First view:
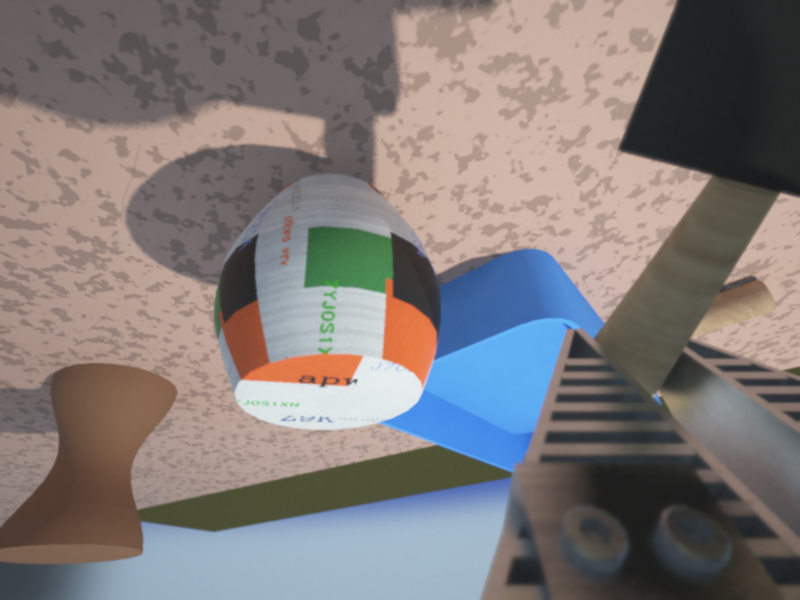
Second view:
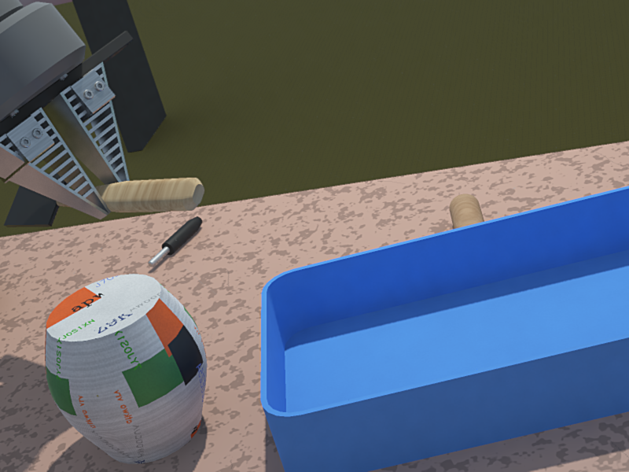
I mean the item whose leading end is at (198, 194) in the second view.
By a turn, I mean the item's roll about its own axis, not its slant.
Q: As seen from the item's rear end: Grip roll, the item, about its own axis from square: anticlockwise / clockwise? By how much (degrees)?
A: clockwise, 30°
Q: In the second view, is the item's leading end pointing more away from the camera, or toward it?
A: toward
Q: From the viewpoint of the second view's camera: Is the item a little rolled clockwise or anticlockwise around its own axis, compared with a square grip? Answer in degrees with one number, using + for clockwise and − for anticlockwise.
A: -30
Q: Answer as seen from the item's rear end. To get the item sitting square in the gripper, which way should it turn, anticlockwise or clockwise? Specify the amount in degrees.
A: anticlockwise, 30°
